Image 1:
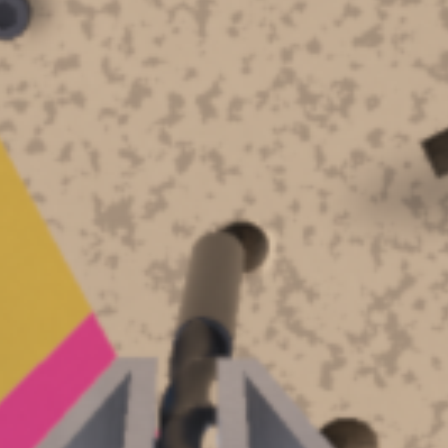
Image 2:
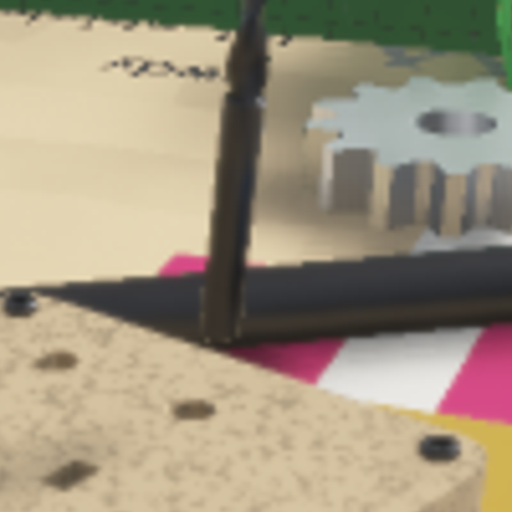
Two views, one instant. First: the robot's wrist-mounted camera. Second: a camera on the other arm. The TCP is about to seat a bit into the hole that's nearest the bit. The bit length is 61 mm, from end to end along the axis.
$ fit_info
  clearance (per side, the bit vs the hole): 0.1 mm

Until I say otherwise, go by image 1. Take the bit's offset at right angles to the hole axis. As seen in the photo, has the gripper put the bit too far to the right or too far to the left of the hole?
It has put it too far to the left.

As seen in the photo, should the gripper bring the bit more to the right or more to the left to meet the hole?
It should bring it more to the right.

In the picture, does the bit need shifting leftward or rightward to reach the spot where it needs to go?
It needs shifting rightward.

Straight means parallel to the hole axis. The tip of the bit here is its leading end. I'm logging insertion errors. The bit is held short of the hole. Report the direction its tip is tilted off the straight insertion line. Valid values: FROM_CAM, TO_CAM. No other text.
FROM_CAM

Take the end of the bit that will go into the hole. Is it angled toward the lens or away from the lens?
Away from the lens

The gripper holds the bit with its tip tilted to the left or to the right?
The tip is tilted to the right.

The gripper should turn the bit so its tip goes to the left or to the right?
So the tip goes to the left.

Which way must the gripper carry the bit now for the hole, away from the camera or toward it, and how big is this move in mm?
Away from the camera, 2 mm.

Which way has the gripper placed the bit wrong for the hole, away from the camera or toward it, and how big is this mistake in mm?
Toward the camera, 2 mm.
